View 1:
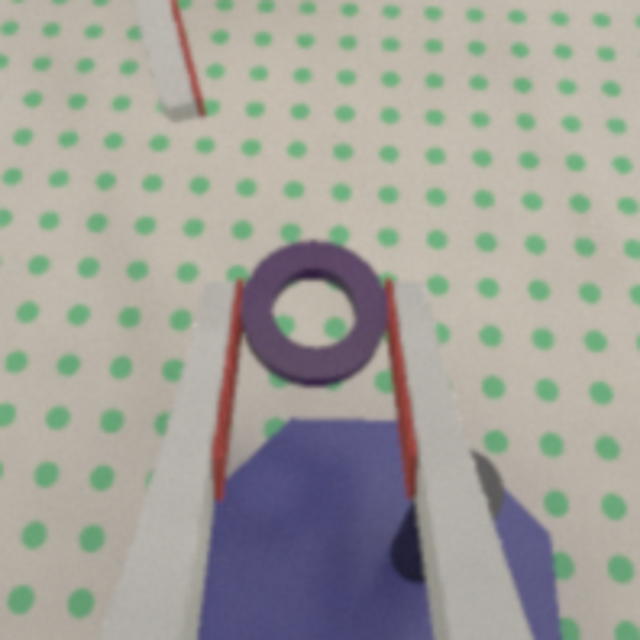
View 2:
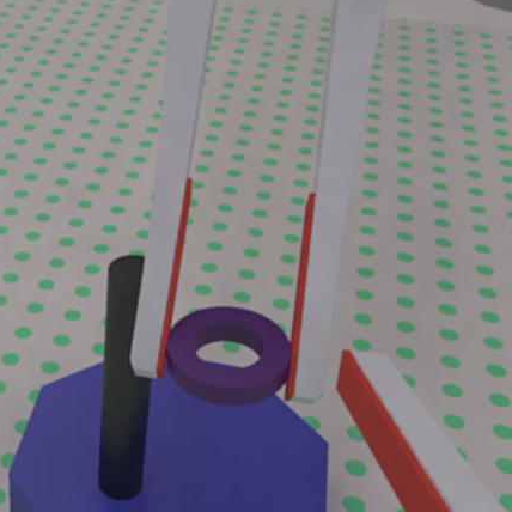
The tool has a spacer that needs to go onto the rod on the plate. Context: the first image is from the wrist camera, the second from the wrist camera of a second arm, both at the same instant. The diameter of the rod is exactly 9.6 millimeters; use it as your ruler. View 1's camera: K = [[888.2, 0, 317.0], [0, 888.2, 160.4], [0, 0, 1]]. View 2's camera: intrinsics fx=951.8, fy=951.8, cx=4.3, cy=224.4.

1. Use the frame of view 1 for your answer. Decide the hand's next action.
Tilt the spacer's tail end 4 degrees left, pivoting on its lower end. Move the spacer 23.2 mm right and 15.7 mm towards the camera. Then slide it straight on.
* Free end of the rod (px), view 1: [464, 488]
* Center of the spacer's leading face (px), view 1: [313, 318]
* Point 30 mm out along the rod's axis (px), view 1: [511, 424]
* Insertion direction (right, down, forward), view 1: [0.00, 0.51, 0.86]
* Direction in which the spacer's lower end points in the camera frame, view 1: [-0.07, 0.52, 0.85]
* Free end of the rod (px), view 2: [134, 270]
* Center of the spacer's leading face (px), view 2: [227, 364]
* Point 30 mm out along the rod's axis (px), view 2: [144, 124]
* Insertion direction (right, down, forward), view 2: [0.02, 0.82, 0.57]
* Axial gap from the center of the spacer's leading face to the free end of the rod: 0.8 mm
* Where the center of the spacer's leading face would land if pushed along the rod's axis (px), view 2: [226, 367]
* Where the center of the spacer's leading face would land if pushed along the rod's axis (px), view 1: [313, 320]
